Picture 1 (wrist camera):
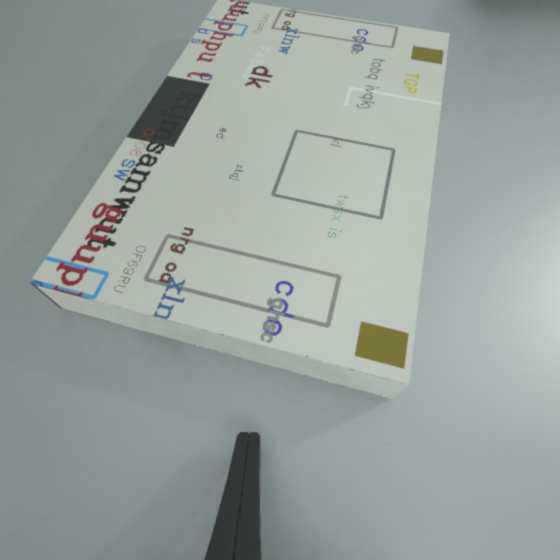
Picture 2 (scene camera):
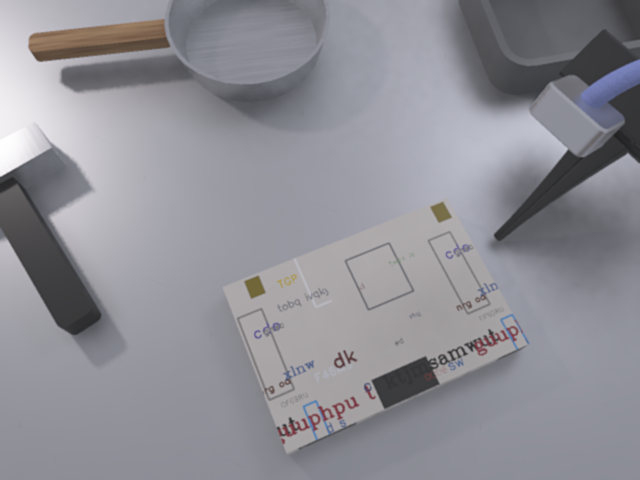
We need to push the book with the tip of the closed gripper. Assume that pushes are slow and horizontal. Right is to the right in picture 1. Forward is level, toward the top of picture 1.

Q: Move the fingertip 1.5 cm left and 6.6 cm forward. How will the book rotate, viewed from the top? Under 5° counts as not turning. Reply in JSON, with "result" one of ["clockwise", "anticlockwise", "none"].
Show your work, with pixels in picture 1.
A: The push goes from (249, 437) to (218, 264).
In picture 1, it goes mostly up.
The center of mass is at (284, 149). Projected to the push's height, it's at (284, 156).
The push's line passes left of the center of mass.
Pushing up, left of the center of mass, turns it clockwise.
Answer: {"result": "clockwise"}

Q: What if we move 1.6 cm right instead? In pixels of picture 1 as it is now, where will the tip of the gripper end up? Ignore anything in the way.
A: (299, 437)
